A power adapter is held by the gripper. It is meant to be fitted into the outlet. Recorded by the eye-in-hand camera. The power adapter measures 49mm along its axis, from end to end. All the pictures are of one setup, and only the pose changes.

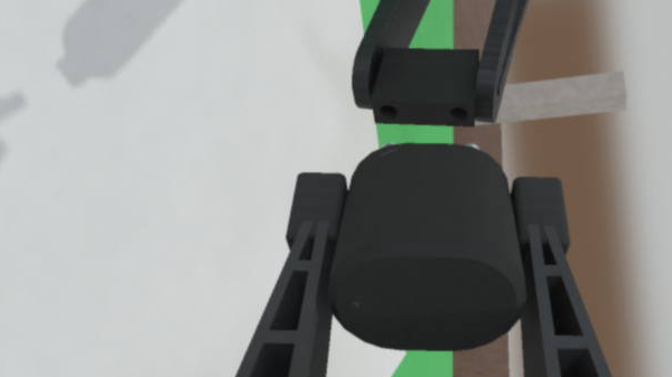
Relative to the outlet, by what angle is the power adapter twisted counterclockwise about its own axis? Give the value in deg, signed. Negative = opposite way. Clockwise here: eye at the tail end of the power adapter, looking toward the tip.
-3
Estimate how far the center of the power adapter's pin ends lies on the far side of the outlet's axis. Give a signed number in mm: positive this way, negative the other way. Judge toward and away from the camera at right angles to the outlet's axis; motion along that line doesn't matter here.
-7.7
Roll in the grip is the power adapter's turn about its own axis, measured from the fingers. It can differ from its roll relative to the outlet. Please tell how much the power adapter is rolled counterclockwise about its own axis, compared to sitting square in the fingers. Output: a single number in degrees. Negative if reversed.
0

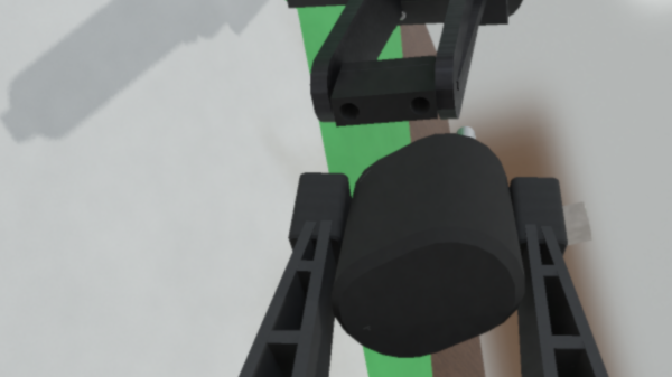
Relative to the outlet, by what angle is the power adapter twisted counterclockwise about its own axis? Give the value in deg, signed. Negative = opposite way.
25
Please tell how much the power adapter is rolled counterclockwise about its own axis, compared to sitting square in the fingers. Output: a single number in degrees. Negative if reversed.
32

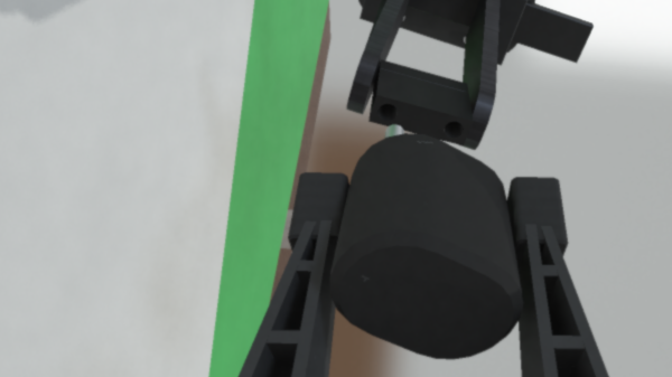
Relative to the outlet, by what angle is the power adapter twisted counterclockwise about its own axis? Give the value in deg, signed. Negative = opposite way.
-14
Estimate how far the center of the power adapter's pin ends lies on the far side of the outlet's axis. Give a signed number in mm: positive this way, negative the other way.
-5.8
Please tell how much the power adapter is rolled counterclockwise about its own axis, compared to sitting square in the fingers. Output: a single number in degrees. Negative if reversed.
-30

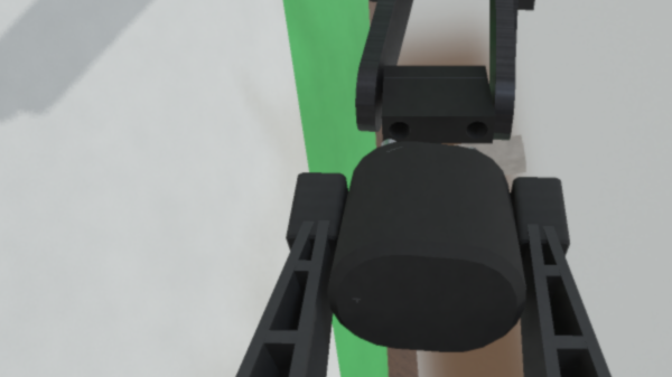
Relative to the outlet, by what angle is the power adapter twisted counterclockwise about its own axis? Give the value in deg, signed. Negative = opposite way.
-5
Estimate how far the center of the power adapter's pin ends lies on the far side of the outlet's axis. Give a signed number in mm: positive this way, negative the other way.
0.2
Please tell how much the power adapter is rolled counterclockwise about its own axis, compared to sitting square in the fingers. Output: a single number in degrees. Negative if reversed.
-5

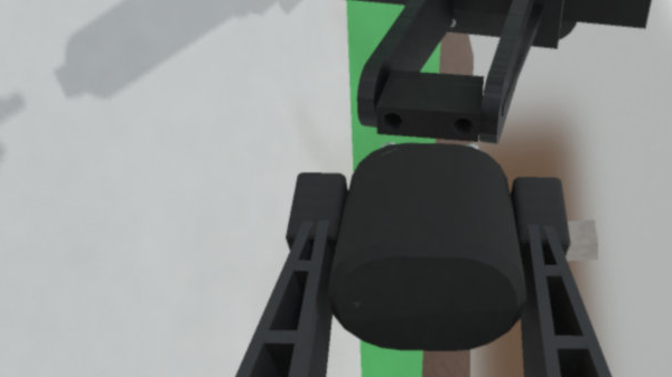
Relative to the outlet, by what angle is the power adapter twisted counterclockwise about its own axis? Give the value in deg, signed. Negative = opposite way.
0
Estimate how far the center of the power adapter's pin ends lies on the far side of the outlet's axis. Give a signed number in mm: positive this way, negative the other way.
-4.5
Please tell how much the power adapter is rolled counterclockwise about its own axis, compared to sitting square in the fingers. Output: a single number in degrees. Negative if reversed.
0

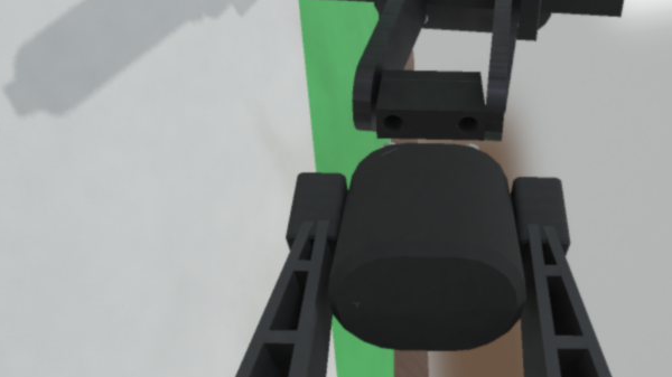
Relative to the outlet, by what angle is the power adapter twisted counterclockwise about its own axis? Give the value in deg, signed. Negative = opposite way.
0
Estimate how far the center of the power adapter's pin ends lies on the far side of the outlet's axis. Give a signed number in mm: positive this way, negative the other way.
0.0
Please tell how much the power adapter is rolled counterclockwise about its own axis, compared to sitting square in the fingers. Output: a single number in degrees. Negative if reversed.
0

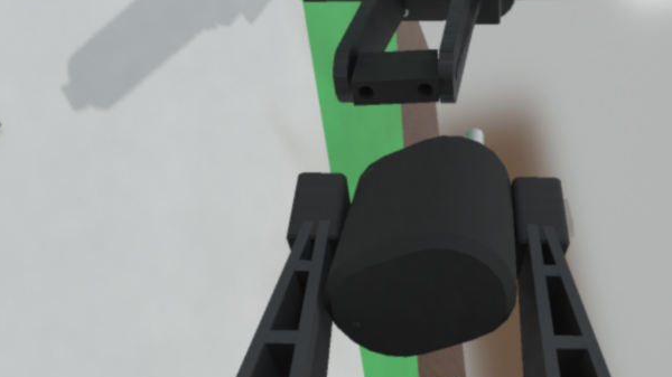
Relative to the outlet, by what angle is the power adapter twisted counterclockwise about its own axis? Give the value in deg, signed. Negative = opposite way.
24
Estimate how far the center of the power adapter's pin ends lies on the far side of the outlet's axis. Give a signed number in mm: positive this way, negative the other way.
-12.2
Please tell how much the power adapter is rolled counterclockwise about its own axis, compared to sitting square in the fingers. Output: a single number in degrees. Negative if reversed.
28

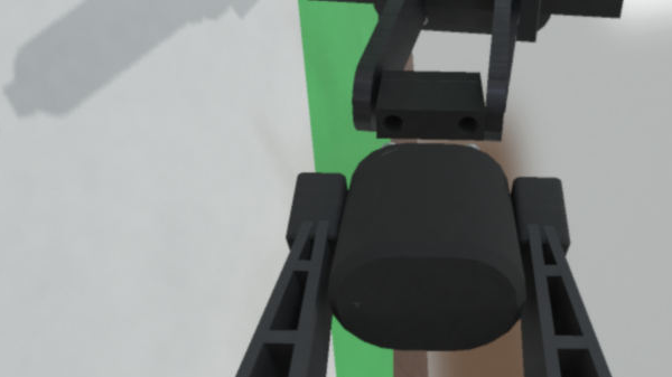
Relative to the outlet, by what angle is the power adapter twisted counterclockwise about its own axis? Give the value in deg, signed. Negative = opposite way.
0
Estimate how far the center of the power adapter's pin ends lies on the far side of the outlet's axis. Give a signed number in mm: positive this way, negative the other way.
0.0
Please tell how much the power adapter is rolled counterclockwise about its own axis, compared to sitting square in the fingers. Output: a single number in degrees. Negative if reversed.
0
